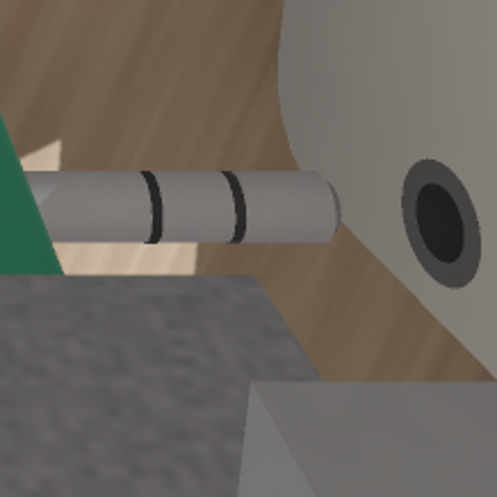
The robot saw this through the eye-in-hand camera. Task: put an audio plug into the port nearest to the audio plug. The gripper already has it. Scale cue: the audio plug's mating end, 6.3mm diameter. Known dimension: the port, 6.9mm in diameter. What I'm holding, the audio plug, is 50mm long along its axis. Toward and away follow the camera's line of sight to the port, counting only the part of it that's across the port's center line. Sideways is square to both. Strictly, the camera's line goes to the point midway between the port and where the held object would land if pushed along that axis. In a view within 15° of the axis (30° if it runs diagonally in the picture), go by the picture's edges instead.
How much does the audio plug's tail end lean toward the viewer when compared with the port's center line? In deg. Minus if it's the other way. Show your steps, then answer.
Tip at (329, 206)
20 mm back along its center line: (113, 206)
If it were straight, that would be at (118, 212)
The difference has a component of 4.2 px away from the viewer
At about 3.68 px/mm, that's 4.2 / 3.68 = 1.1 mm
Its tail end leans asin(1.1 / 20) = 3° that way, so its tip points toward the viewer
So: -3
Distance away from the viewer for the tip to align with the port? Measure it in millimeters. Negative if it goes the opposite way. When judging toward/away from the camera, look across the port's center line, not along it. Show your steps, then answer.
Tip at (329, 206), port at (439, 222)
Gap along the axis ≈ 8.6 mm
Pushed straight in, it lands at (418, 204)
Its miss has a component of 17.3 px away from the viewer
Scale that way ≈ 6.51 px/mm
Offset = 17.3 / 6.51 = 2.7 mm
So: -2.7
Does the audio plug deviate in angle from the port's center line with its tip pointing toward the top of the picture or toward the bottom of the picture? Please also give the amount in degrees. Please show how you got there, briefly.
Tip at (329, 206)
20 mm back along its center line: (113, 206)
If it were straight, that would be at (118, 212)
The difference has a component of 5.9 px toward the top of the picture
At about 11.56 px/mm, that's 5.9 / 11.56 = 0.5 mm
Its tail end leans asin(0.5 / 20) = 1° that way, so its tip points toward the bottom of the picture
So: 1° down
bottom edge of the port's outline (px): (448, 263)
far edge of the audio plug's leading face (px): (318, 207)
